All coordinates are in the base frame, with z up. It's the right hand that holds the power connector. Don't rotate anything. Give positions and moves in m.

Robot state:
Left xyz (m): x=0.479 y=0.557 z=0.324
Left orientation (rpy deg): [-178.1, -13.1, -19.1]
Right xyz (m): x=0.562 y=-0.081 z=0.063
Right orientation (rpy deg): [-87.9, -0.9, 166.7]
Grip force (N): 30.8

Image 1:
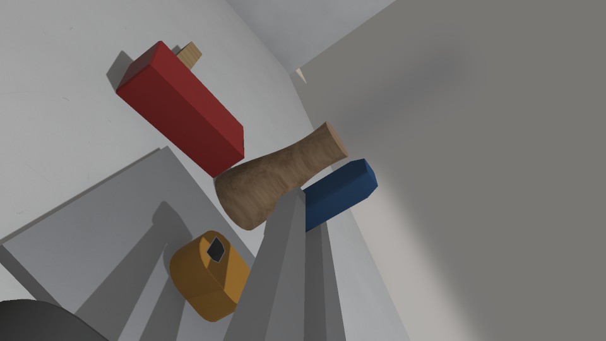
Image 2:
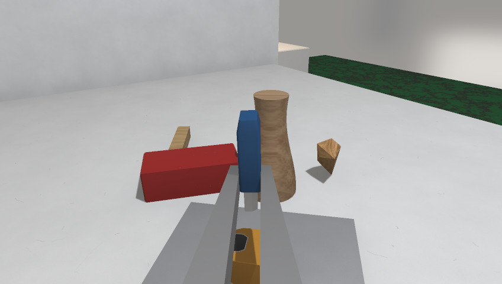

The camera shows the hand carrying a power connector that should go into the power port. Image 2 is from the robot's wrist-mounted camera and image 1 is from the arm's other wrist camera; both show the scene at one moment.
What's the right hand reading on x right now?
0.562
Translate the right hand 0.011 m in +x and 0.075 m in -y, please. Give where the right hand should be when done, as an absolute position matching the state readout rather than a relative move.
x=0.573 y=-0.156 z=0.063
